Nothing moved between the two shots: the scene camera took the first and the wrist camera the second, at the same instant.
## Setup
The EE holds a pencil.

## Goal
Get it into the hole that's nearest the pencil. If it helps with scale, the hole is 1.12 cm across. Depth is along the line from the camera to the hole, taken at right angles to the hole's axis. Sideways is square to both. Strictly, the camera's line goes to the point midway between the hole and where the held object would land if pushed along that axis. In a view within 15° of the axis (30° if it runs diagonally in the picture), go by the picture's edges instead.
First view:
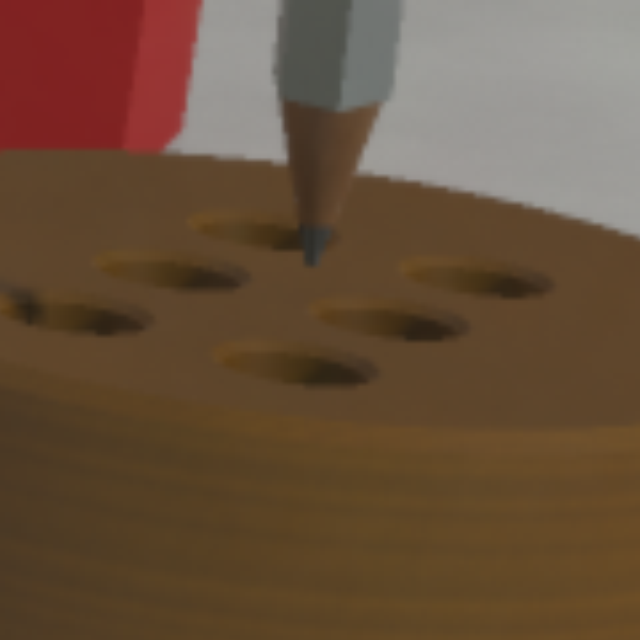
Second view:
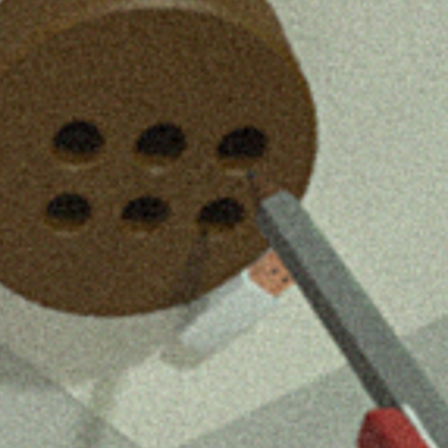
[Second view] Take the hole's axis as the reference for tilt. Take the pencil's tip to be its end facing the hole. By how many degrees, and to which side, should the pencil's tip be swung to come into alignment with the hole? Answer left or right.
10.4 degrees, right
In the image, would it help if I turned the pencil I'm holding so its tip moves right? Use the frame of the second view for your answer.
Yes
